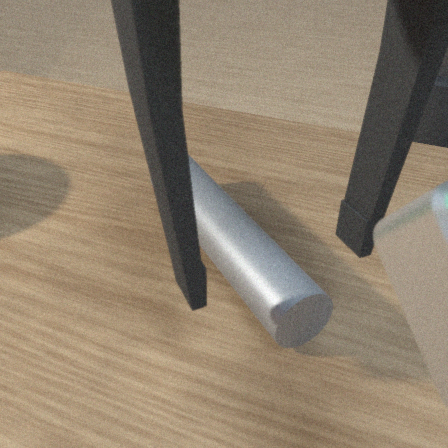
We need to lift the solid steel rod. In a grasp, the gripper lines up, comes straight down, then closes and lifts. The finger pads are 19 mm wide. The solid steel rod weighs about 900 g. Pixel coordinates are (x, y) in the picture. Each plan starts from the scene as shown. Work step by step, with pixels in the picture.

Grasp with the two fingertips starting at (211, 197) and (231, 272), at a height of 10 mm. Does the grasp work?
Way in: a finger hits the solid steel rod at (250, 239).
Answer: No.

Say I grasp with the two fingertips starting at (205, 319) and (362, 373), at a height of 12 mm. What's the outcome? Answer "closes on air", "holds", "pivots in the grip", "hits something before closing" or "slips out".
Way in: clear.
The fingers overlap it by 18 mm from their tips.
They meet a corner or a slope.
That's too steep for friction to hold.
Answer: slips out

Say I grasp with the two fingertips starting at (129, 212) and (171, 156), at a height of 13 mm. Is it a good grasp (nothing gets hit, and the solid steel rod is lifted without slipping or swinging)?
Way in: clear.
The fingers overlap it by 18 mm from their tips.
They meet a corner or a slope.
That's too steep for friction to hold.
Answer: No.

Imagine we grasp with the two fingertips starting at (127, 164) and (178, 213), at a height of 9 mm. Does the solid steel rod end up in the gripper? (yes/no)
Way in: a finger hits the solid steel rod at (196, 181).
Answer: no

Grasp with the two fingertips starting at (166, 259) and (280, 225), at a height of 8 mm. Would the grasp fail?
Way in: clear.
The fingers overlap it by 23 mm from their tips.
Width at the pads: 31 mm
Once gripped, the pads press on it head-on.
Weight: about 900 g
Center of mass: (226, 232), 1 mm horizontally from the middle of where it's gripped
The pads can hold that.
Answer: No.
